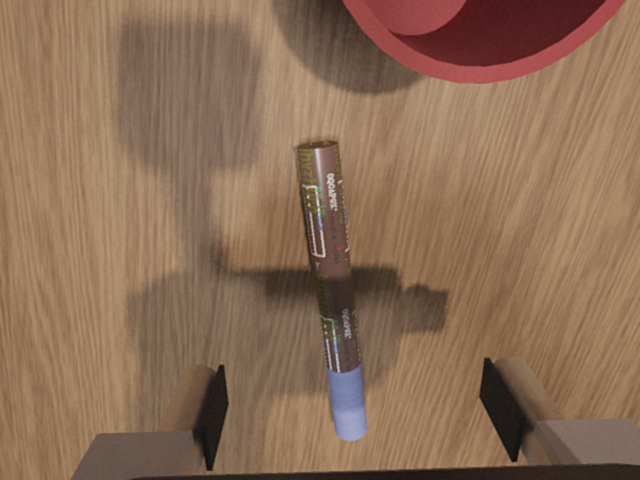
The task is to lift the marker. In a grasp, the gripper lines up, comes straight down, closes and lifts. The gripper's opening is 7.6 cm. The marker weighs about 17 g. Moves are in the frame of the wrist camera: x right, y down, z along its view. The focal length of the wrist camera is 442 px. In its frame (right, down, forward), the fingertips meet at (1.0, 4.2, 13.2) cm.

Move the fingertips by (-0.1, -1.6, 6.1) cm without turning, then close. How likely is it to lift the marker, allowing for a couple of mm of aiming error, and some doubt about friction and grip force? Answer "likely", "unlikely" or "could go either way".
likely

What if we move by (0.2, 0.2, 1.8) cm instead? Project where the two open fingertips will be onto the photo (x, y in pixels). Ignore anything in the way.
(243, 372) and (467, 366)

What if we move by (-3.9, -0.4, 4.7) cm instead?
(153, 336) and (341, 331)

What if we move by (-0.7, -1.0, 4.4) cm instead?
(231, 323) and (422, 318)

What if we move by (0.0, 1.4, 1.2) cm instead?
(234, 415) and (468, 409)
